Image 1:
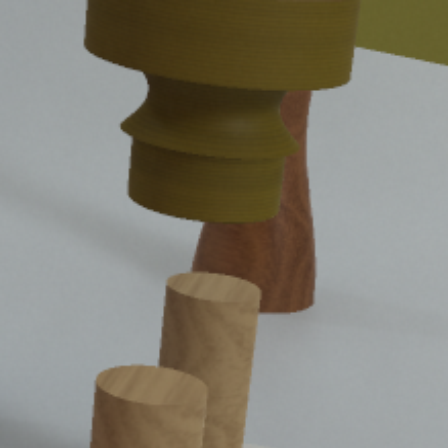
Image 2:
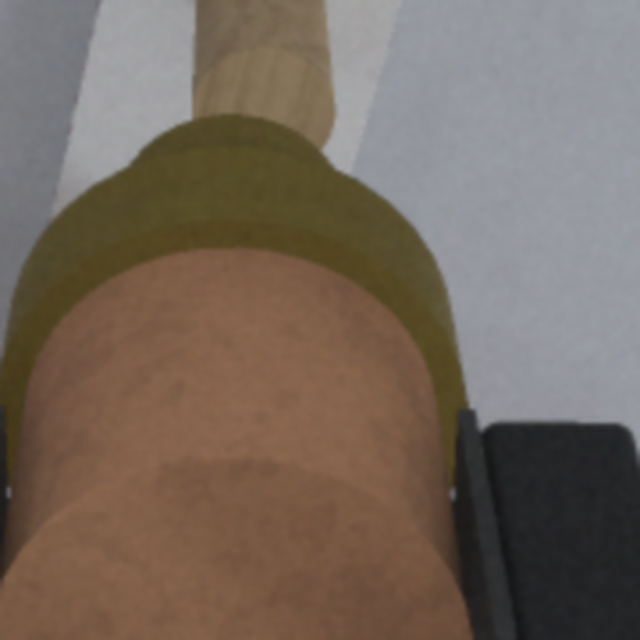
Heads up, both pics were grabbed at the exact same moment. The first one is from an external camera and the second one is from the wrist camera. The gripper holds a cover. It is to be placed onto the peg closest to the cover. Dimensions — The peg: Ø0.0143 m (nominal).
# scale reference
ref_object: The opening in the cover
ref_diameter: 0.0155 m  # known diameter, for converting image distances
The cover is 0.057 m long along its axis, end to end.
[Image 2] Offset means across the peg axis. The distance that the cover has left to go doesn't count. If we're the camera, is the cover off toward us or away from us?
away from us

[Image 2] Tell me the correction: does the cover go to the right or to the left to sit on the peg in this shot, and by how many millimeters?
To the right, 3 millimeters
